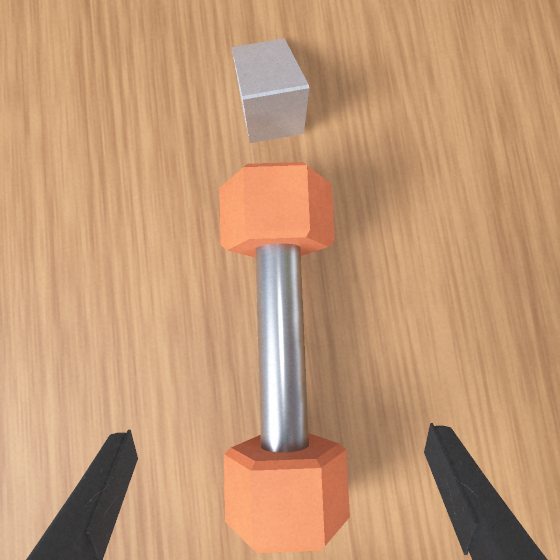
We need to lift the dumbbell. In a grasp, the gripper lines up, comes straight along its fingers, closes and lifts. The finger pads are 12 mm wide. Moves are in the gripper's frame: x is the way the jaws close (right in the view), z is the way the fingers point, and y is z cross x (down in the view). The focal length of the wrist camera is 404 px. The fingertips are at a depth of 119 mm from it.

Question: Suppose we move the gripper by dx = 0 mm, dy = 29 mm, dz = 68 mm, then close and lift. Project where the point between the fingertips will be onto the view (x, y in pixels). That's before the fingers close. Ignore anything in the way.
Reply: (278, 368)

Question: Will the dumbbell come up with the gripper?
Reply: No.
